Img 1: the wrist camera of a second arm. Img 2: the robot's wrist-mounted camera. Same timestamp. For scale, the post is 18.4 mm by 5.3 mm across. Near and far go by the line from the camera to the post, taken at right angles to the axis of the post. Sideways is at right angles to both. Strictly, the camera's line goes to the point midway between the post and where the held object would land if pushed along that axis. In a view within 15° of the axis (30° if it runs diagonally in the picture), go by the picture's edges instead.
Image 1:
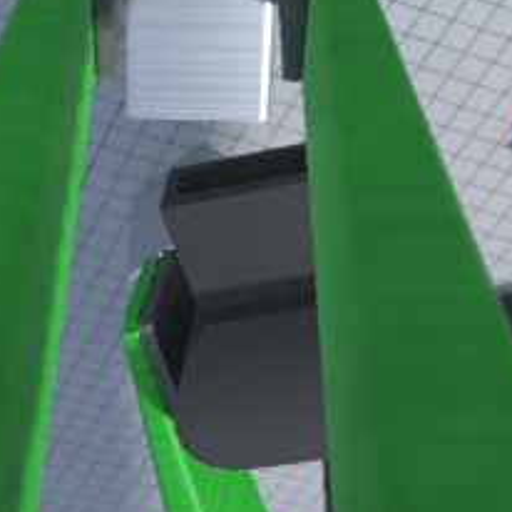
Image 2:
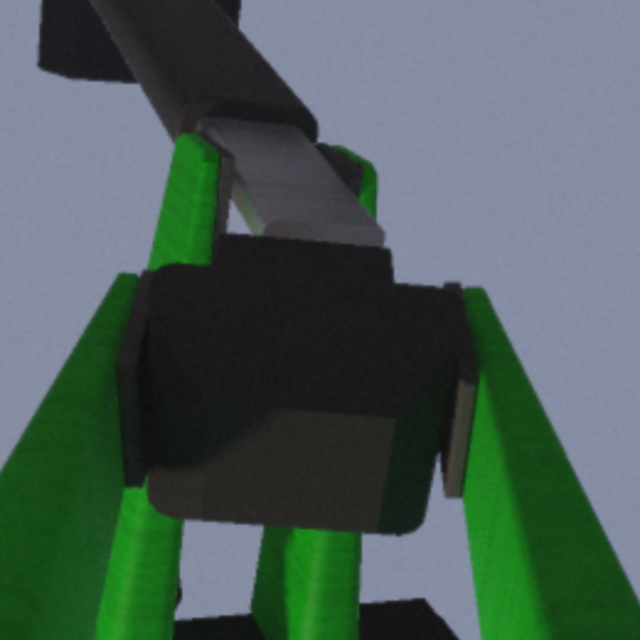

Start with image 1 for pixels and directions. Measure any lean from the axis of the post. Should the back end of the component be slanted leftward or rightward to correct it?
It should be slanted leftward.
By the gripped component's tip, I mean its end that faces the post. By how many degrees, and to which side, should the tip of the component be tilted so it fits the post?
19° to the right
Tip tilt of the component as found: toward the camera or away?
As found, the tip is tilted 3° away from the camera.
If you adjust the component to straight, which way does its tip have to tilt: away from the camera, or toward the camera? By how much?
Toward the camera, 3 degrees
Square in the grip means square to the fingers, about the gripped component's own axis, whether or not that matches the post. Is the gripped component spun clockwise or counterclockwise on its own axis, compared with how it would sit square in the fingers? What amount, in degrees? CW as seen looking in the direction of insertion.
Clockwise, 3°
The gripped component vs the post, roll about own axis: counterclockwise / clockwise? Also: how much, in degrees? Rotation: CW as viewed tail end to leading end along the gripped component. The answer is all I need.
Counterclockwise, 8°
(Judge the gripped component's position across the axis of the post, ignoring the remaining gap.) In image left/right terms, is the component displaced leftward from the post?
No
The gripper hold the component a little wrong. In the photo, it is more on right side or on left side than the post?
Right side
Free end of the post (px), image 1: [197, 108]
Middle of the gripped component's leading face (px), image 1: [245, 171]
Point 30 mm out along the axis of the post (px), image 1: [192, 296]
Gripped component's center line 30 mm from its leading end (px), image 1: [306, 352]
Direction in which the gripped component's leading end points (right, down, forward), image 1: [-0.29, -0.89, -0.36]
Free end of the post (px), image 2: [324, 240]
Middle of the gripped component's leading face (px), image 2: [302, 270]
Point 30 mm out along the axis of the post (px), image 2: [405, 353]
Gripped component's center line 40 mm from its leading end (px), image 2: [295, 460]
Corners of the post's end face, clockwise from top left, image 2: [266, 218], [388, 227], [379, 261], [258, 254]
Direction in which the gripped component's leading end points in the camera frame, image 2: [-0.01, -0.58, 0.82]
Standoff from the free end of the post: 9 mm
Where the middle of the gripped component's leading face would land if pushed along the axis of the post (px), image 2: [281, 239]
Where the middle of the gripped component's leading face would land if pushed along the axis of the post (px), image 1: [248, 109]
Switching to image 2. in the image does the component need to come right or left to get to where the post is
right
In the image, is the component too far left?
Yes
